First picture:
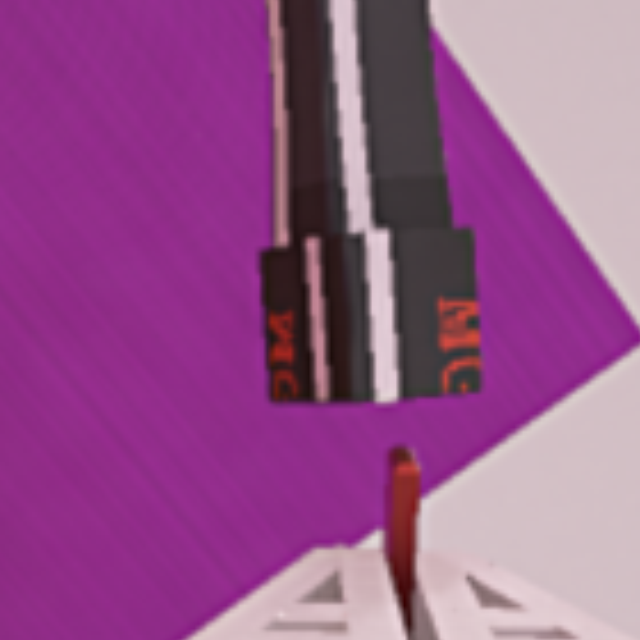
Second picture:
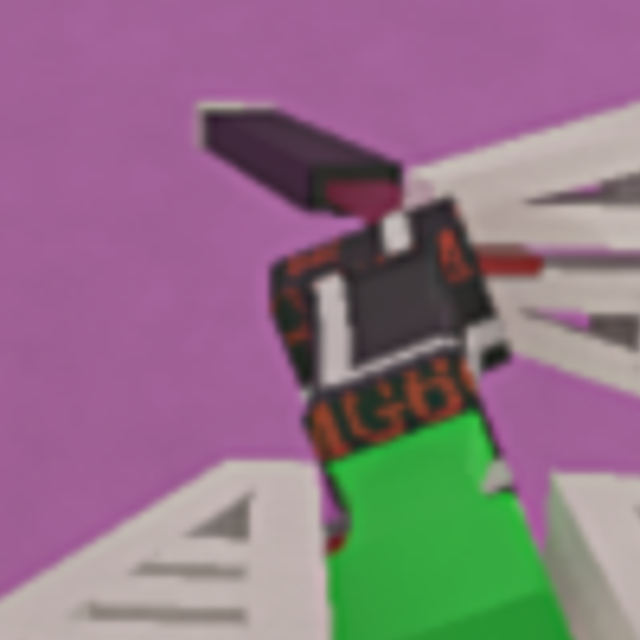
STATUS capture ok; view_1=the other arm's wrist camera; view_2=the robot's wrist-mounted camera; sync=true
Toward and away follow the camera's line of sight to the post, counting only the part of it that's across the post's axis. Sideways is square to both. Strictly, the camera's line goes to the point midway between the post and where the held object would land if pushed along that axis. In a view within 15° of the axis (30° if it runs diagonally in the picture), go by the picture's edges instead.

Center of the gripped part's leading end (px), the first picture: (372, 398)
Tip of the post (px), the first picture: (404, 455)
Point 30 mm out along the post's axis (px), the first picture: (427, 21)
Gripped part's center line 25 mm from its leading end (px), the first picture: (351, 70)
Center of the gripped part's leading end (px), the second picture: (383, 292)
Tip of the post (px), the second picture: (505, 268)
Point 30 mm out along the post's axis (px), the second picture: (617, 327)
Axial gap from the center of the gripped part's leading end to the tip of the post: 2.0 mm
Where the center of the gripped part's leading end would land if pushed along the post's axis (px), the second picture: (378, 288)
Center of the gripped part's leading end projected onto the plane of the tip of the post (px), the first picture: (371, 423)
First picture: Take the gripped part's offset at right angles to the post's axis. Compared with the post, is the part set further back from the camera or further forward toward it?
Further back
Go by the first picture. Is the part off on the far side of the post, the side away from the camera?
Yes
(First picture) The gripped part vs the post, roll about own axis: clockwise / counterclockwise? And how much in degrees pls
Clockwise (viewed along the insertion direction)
Counterclockwise, 23 degrees
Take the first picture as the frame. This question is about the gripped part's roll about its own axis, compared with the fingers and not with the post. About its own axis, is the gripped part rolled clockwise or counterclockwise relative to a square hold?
Counterclockwise
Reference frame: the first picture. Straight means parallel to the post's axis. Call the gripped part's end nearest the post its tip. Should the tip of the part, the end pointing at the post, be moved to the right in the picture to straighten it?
No
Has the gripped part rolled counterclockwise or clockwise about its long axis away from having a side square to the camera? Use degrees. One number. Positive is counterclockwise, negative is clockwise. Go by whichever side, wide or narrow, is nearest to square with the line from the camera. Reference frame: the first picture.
27
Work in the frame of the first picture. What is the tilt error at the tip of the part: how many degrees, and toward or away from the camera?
9° toward the camera
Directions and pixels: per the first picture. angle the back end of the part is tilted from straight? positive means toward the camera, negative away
-9°
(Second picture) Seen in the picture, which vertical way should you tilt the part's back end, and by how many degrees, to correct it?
Up, 10°
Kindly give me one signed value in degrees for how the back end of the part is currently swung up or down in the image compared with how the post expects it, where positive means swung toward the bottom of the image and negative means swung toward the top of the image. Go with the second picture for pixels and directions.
+10°
